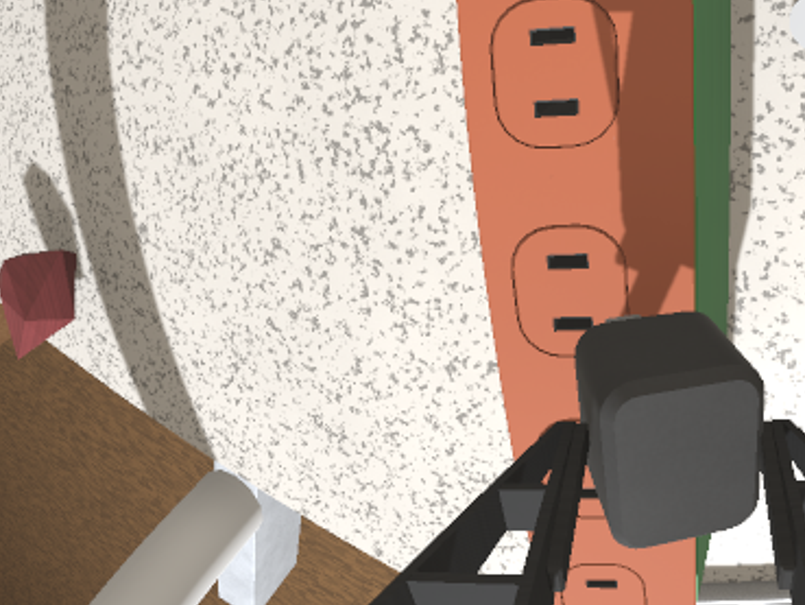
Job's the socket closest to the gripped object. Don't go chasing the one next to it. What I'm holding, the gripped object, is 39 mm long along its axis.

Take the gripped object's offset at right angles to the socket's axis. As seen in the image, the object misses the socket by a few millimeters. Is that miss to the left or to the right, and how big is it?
To the right, 12 mm

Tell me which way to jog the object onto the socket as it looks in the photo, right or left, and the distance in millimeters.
Left, 12 millimeters

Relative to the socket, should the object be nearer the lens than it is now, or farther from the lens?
Nearer

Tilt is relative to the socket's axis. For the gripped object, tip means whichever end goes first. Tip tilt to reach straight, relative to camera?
6° toward the camera.

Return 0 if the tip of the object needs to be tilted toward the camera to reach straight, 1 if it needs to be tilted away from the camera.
0

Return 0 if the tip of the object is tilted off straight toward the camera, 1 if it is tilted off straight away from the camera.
1

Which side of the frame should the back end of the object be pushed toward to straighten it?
Left
